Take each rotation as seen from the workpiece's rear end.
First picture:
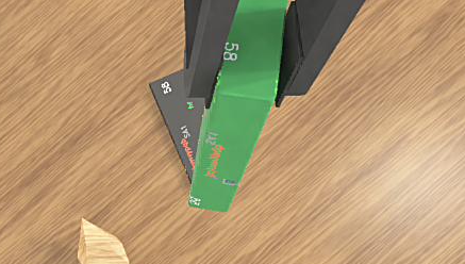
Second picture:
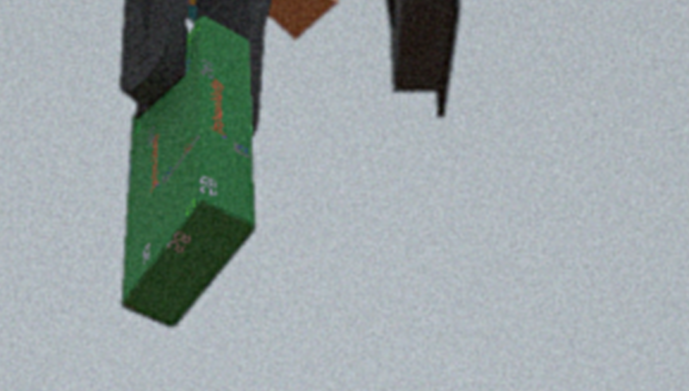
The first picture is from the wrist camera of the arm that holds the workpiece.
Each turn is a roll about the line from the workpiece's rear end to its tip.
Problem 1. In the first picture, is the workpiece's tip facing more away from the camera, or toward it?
away
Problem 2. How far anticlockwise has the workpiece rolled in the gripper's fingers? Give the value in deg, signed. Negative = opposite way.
-12
